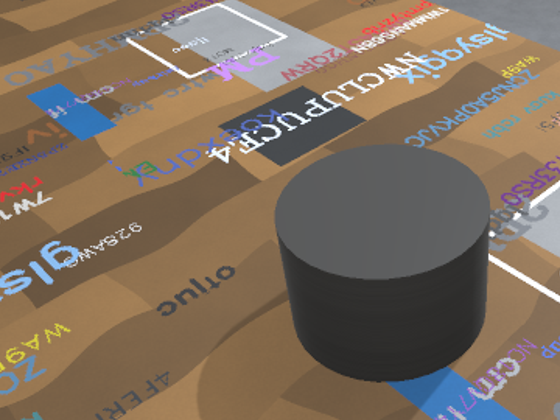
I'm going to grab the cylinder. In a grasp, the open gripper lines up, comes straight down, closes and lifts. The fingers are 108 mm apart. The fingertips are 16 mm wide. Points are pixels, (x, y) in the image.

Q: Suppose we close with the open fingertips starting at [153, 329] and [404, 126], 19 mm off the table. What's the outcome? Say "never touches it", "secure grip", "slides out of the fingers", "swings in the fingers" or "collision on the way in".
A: slides out of the fingers
